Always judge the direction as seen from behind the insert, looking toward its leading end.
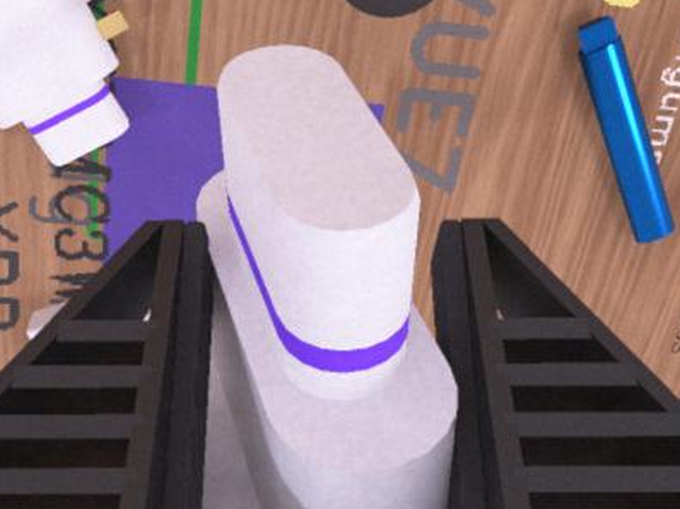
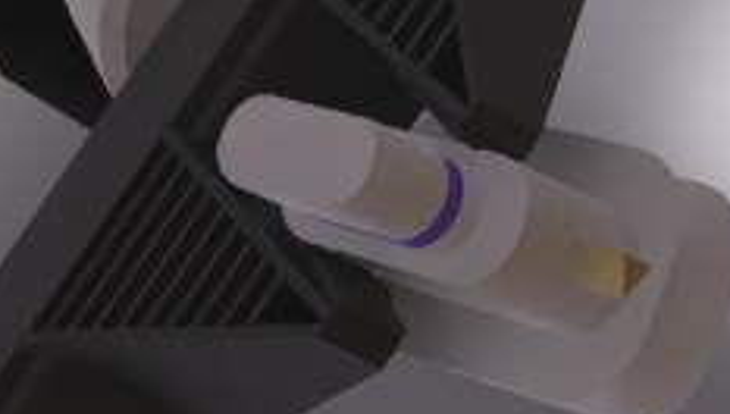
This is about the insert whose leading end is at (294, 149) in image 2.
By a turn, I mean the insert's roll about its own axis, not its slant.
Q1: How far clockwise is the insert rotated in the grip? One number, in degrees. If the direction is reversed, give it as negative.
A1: 19

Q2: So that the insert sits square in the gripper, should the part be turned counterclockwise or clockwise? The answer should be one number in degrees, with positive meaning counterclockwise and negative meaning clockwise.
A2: 19
